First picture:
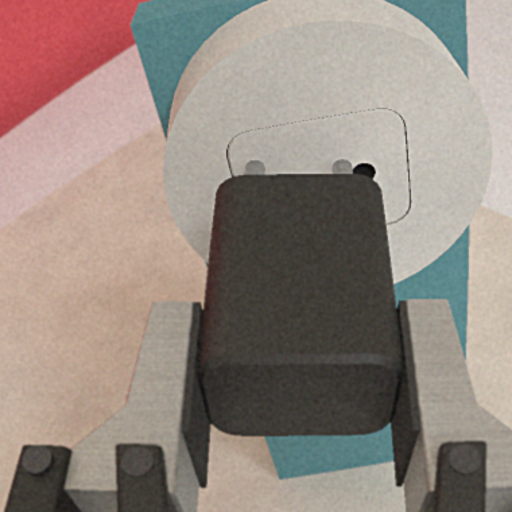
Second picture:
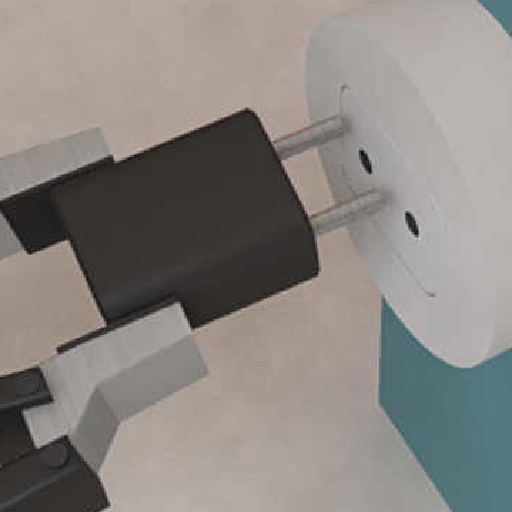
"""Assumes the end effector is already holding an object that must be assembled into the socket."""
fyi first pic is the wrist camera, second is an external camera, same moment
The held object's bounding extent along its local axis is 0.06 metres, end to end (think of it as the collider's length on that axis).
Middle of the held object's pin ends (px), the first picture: (298, 165)
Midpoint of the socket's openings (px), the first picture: (322, 179)
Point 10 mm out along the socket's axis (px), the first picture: (327, 204)
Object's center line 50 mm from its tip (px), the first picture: (300, 353)
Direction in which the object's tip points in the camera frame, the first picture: [-0.01, -0.82, 0.58]
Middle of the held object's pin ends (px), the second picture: (362, 160)
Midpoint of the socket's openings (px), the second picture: (388, 192)
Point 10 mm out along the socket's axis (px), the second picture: (346, 210)
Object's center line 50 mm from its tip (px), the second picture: (133, 256)
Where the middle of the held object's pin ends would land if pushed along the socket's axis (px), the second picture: (377, 153)
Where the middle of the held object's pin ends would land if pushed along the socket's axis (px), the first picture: (297, 157)
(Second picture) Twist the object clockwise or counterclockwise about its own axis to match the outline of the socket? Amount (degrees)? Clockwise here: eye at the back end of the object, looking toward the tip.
Counterclockwise, 8°
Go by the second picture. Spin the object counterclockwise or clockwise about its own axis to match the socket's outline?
Counterclockwise
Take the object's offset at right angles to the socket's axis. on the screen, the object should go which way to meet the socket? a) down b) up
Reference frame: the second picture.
a
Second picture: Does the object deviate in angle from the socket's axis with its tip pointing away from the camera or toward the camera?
Toward
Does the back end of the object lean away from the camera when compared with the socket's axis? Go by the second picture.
Yes
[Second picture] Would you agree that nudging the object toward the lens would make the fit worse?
Yes
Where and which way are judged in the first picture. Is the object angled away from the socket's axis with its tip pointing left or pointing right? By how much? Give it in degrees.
Right, 6°
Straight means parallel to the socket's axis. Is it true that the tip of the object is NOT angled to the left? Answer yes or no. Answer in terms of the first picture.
yes
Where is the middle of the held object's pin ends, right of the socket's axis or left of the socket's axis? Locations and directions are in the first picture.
Left
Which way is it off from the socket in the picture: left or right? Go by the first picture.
Left
